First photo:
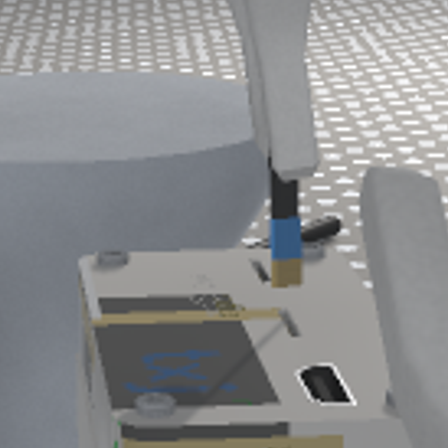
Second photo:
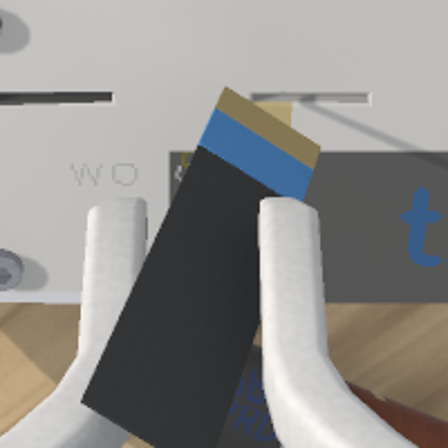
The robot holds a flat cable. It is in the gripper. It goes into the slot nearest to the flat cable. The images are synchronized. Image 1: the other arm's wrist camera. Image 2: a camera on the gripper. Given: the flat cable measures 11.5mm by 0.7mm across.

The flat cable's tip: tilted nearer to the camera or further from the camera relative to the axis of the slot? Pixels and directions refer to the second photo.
Further

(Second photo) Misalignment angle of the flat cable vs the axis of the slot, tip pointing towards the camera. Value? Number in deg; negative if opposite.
-2.3

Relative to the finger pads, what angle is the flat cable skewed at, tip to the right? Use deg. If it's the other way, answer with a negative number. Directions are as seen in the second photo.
14.9

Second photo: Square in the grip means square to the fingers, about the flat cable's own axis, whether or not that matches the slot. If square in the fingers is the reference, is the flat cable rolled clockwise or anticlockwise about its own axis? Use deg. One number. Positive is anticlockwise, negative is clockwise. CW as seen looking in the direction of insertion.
-29.4

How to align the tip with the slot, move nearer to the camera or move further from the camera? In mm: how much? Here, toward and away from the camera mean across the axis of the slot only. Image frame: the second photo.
1 mm further

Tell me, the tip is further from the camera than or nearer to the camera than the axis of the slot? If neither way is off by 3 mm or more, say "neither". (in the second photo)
neither

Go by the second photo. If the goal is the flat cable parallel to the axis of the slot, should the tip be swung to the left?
Yes

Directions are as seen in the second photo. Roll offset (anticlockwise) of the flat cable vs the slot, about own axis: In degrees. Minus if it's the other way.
-29.3

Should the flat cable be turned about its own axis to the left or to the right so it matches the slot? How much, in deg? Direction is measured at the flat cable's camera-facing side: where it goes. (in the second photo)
29.3° left
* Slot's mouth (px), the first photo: [288, 322]
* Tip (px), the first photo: [287, 286]
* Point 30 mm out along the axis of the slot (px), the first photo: [288, 120]
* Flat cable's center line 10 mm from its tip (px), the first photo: [285, 218]
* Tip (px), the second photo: [271, 118]
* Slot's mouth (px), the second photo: [310, 99]
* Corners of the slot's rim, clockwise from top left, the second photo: [253, 94], [369, 95], [368, 104], [252, 103]
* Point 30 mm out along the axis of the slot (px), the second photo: [329, 299]
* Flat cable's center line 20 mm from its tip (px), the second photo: [222, 242]
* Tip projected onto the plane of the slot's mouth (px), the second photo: [270, 94]
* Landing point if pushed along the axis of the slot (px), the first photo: [287, 313]
